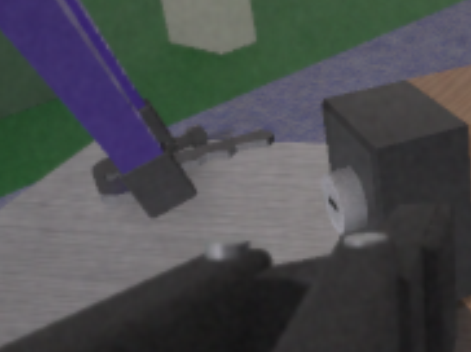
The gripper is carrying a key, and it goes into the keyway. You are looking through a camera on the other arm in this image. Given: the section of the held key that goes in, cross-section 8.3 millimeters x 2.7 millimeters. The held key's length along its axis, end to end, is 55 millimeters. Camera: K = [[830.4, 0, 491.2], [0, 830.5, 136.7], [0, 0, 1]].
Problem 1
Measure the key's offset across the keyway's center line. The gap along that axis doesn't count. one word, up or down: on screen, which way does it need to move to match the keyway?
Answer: down
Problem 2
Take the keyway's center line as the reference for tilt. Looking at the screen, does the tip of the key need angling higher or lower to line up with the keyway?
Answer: Lower
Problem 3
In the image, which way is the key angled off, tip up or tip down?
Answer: Tip up
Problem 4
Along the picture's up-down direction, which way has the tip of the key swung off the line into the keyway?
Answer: Upward
